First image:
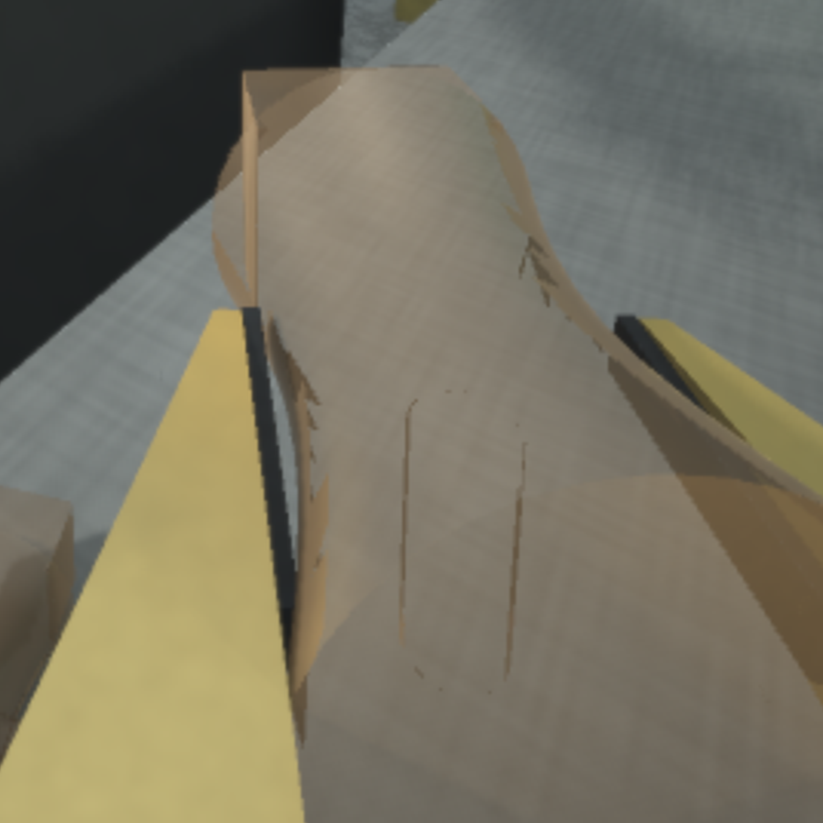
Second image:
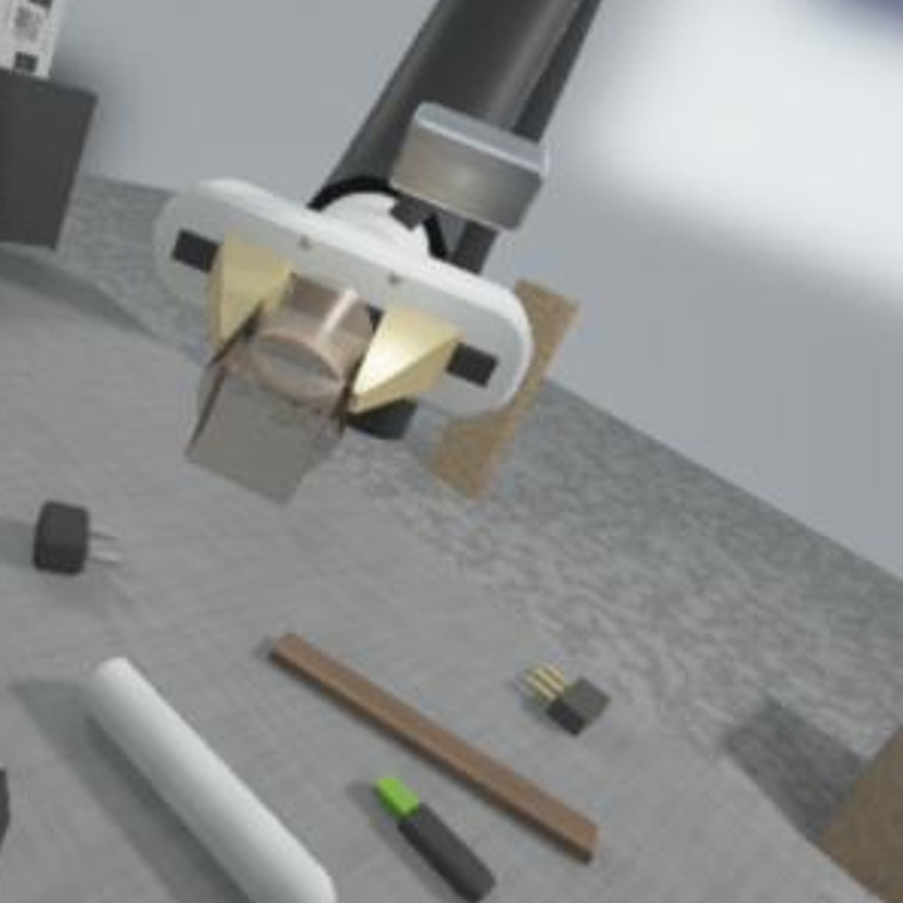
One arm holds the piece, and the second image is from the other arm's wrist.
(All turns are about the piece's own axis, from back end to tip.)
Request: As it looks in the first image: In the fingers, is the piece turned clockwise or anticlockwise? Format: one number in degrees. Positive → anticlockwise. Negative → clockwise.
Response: 2

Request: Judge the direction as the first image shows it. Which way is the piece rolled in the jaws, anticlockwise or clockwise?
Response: Anticlockwise

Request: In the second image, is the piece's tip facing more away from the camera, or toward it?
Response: Toward

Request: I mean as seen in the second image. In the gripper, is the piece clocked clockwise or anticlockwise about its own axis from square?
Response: Clockwise
